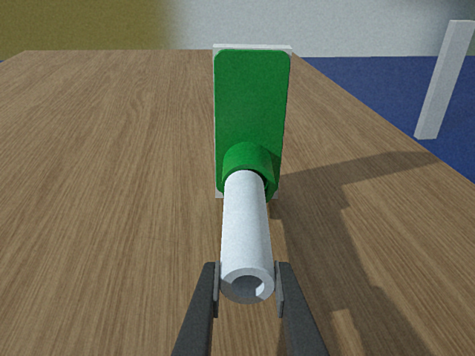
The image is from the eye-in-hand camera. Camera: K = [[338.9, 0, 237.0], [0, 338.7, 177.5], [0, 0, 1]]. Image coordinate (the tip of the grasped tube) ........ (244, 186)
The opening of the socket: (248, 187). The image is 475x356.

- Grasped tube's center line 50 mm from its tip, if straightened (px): (246, 247)
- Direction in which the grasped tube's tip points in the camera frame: [0.00, -0.52, 0.85]
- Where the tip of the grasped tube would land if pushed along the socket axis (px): (244, 185)

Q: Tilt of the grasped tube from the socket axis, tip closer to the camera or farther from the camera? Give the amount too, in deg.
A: 0 degrees

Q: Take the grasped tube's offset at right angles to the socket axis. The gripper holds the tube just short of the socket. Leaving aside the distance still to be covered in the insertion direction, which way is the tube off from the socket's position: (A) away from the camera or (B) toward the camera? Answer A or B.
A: B

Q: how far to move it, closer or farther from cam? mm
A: farther, 1.5 mm

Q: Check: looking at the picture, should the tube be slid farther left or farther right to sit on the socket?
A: Farther right
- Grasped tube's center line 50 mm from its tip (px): (246, 247)
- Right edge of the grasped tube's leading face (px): (263, 186)
